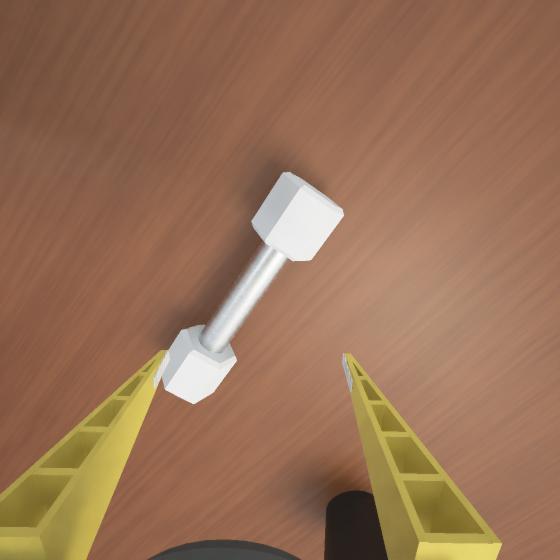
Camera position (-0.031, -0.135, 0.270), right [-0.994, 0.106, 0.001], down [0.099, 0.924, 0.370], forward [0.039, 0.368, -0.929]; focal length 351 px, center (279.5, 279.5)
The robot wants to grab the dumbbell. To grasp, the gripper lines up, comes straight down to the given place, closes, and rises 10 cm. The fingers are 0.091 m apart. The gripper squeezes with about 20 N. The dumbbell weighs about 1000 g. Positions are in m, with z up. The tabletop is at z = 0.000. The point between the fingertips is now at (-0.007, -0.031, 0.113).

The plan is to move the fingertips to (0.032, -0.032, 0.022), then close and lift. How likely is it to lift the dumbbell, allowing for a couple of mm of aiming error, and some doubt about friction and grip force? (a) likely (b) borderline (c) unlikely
b

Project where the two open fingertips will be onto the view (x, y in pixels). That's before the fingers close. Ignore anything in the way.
(153, 291) and (271, 293)

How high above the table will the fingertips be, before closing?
0.022 m
